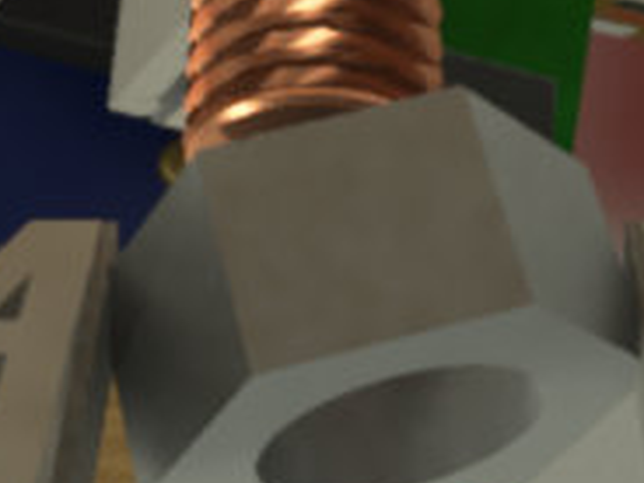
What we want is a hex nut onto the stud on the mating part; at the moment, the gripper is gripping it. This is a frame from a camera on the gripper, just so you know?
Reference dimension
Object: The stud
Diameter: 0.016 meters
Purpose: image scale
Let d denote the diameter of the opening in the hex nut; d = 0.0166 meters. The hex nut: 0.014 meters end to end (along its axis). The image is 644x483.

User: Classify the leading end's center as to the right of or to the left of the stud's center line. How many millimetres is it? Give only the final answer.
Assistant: right, 2 mm

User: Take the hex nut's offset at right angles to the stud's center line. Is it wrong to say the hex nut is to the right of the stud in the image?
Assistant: No

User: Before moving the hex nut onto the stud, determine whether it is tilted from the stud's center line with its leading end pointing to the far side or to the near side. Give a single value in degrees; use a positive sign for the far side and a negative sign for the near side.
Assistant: 0.3

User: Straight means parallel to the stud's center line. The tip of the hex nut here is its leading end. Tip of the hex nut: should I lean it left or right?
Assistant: Right.

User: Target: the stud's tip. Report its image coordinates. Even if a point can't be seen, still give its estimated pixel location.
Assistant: [313, 166]

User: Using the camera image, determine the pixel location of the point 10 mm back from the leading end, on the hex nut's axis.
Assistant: [385, 377]

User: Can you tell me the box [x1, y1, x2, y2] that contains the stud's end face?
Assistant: [191, 104, 435, 222]

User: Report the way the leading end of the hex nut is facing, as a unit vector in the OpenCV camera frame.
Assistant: [-0.24, -0.81, 0.53]

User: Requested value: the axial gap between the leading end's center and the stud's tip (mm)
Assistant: 4 mm

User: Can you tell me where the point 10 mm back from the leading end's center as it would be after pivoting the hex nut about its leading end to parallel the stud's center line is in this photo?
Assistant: [340, 382]

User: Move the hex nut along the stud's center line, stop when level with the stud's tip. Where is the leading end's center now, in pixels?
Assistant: [341, 166]
